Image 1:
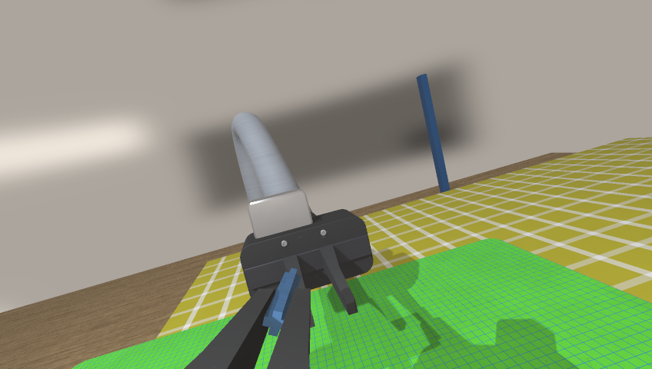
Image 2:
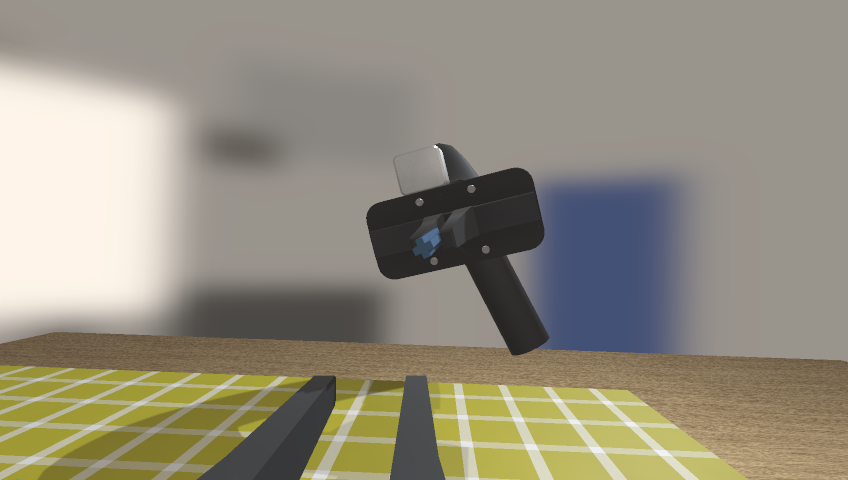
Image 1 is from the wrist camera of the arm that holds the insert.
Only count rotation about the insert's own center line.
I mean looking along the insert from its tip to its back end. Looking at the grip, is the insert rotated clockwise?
No
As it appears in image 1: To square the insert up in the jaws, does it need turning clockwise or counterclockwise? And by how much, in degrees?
12.6 deg counterclockwise
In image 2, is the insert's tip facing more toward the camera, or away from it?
Toward
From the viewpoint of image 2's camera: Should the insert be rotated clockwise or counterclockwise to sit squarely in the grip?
Clockwise
